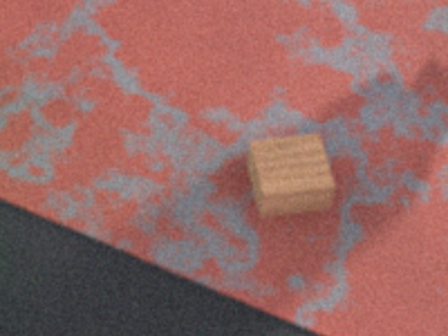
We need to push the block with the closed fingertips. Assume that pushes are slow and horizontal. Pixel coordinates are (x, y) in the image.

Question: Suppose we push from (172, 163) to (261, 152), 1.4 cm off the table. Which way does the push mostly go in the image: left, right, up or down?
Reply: right

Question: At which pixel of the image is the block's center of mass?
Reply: (289, 174)

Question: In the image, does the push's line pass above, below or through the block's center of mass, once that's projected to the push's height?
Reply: Above it

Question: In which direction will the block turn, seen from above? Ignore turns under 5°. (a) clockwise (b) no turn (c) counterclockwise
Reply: a
